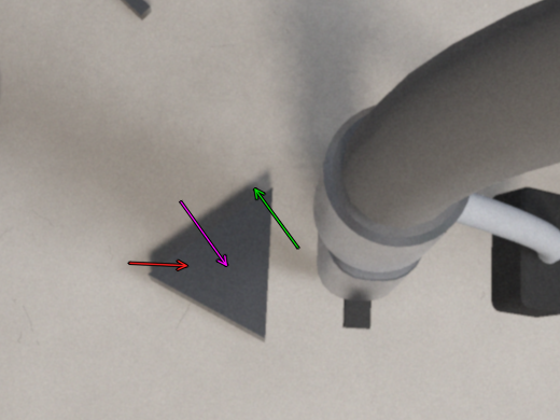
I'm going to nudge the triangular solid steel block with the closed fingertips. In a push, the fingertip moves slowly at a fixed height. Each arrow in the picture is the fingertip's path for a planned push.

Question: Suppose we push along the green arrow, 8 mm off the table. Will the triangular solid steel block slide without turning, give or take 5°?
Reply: No

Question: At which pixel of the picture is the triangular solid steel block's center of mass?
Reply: (229, 269)

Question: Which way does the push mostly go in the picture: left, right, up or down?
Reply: up
